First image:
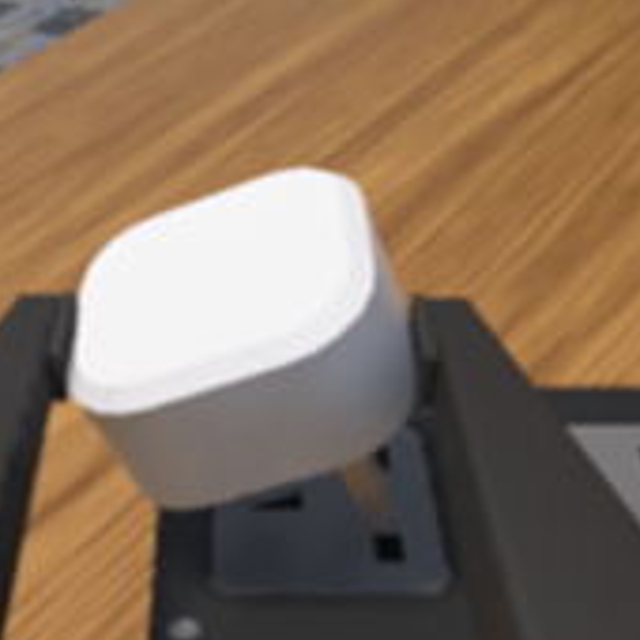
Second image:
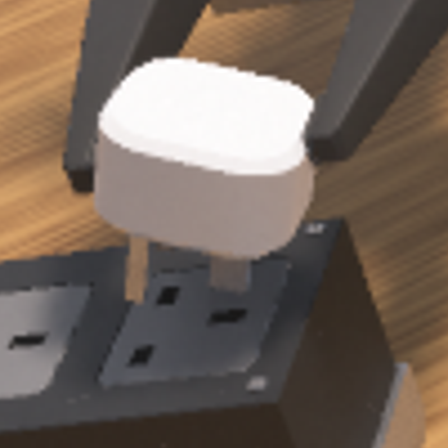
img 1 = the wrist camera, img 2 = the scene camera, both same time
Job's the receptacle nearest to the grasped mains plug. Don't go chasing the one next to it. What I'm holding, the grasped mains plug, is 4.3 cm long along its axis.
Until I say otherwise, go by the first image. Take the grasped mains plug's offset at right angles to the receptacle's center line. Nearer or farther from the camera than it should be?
nearer

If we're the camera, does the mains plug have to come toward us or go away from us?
away from us

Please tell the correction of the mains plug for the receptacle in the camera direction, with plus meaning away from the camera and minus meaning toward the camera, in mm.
+4 mm

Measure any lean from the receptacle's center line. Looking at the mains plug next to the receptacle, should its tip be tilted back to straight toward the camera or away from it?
Its tip should be tilted back toward the camera.

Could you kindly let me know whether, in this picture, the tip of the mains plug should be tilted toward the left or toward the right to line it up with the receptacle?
The tip should be tilted toward the left.

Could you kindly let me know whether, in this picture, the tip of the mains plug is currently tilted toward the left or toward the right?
The tip is tilted toward the right.

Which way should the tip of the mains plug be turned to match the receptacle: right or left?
Left

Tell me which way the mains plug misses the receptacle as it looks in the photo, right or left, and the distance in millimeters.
Left, 1 millimeter
